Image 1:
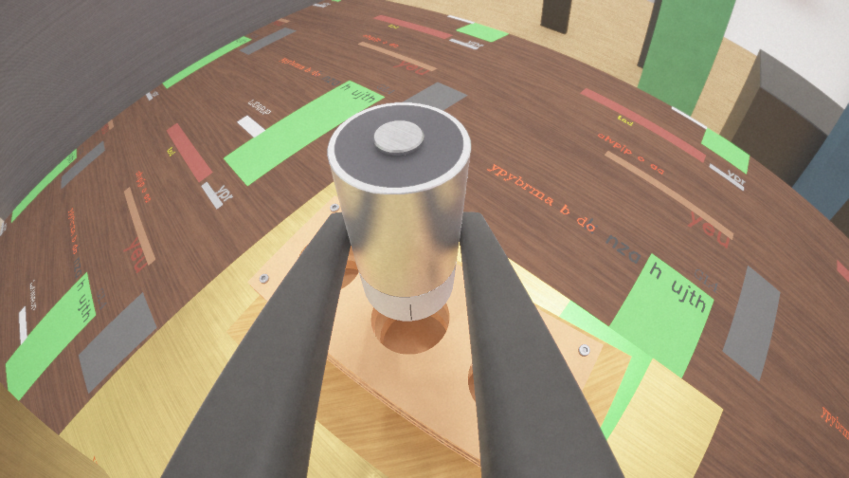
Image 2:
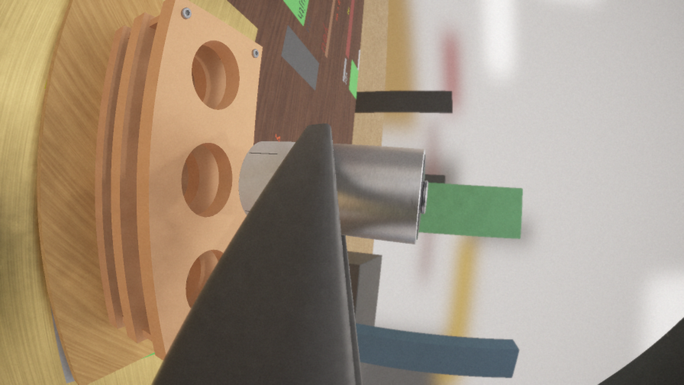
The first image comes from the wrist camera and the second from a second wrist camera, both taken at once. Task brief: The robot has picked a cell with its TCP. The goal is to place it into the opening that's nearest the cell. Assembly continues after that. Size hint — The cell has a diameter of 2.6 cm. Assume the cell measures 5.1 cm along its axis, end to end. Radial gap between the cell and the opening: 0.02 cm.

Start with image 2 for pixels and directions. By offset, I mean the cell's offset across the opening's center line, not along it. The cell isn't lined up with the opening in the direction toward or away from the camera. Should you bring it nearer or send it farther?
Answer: Nearer
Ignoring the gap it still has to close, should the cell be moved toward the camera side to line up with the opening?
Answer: Yes
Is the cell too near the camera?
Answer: No
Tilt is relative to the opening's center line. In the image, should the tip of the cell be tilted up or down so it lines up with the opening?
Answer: down
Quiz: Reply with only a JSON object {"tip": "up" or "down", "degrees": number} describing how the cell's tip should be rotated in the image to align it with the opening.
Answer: {"tip": "down", "degrees": 2}
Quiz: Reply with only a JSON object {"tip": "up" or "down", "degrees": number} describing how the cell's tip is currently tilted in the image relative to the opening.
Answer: {"tip": "up", "degrees": 2}
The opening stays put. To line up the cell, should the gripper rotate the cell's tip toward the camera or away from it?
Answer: Rotate the tip 2° away from the camera.
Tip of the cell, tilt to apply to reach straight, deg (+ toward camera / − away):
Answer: -2°
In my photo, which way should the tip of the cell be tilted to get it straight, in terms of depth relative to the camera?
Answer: Away from the camera
